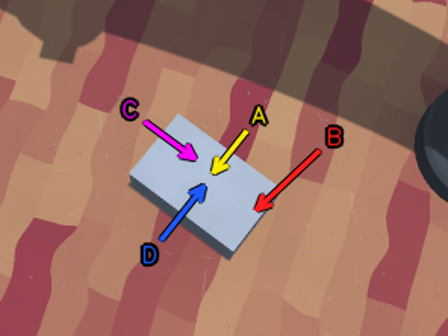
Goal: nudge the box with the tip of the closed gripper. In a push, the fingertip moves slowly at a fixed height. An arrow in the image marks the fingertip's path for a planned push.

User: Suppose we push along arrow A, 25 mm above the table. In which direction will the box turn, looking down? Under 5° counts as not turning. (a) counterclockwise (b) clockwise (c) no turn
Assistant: c
